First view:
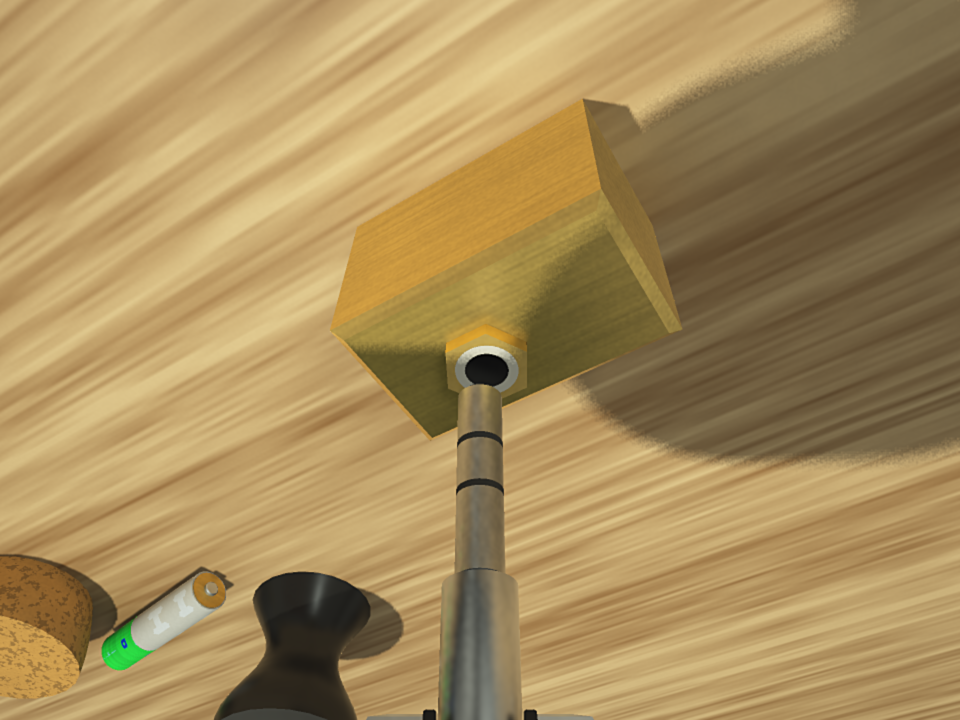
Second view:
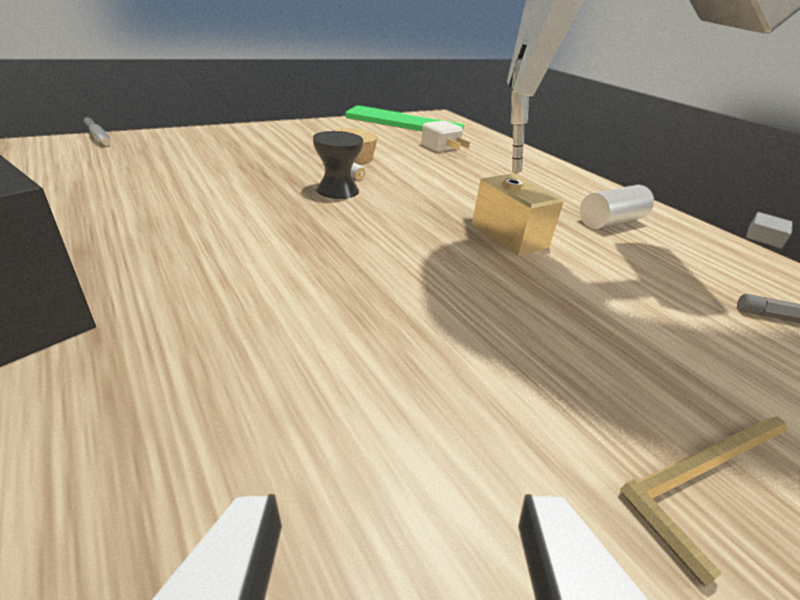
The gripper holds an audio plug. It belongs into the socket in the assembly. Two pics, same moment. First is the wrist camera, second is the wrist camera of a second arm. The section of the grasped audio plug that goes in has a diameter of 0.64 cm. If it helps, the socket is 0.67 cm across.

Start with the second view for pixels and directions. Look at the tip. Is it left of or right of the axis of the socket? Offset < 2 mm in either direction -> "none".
none

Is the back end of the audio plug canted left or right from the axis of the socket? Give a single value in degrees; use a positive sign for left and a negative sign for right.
+11

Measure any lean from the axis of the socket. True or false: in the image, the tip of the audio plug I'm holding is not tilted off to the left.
True

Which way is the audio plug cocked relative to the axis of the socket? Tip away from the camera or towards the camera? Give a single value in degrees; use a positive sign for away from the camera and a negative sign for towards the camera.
+4

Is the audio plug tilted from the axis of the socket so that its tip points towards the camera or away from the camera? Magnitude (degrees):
4° away

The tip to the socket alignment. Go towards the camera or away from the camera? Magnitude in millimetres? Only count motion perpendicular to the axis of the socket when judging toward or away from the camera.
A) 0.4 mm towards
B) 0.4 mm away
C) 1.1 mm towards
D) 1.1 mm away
C
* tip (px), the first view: (479, 392)
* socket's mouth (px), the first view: (486, 370)
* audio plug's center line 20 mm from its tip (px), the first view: (479, 514)
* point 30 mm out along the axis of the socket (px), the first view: (484, 525)
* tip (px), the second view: (516, 172)
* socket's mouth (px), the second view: (513, 181)
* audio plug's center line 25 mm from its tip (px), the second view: (518, 130)
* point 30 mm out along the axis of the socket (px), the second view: (525, 132)
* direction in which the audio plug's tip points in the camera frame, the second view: [0.11, 0.80, 0.59]
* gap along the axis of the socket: 5.9 mm
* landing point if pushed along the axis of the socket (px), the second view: (514, 181)
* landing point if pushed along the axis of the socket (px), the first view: (480, 367)

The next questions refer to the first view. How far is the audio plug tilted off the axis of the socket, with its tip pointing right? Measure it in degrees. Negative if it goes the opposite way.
-1
